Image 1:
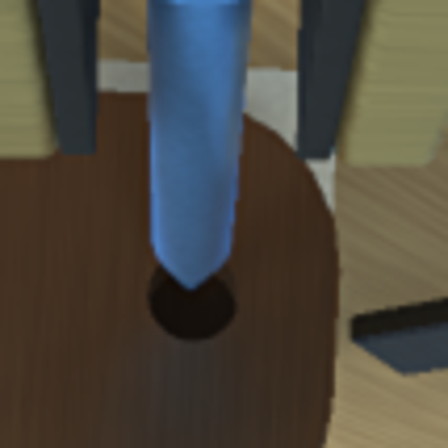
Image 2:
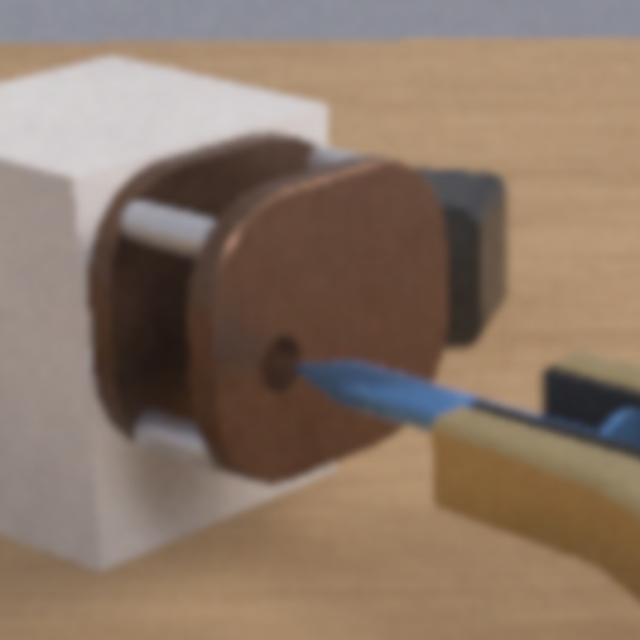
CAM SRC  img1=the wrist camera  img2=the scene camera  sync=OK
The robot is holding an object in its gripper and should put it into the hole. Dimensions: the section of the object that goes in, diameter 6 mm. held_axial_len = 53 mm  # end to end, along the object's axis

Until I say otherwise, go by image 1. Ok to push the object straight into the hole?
Yes. It's lined up and straight, so slide it straight in.
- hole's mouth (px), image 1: (193, 295)
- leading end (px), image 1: (191, 283)
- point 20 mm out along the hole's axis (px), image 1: (196, 188)
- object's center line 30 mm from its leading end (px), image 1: (196, 98)
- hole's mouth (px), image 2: (281, 364)
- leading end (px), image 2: (297, 368)
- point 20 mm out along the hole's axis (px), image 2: (399, 399)
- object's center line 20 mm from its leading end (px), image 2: (415, 403)
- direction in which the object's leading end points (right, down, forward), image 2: [-0.80, -0.27, 0.53]
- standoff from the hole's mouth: 2.5 mm
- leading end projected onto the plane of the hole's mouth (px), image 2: (282, 363)
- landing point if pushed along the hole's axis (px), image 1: (190, 295)
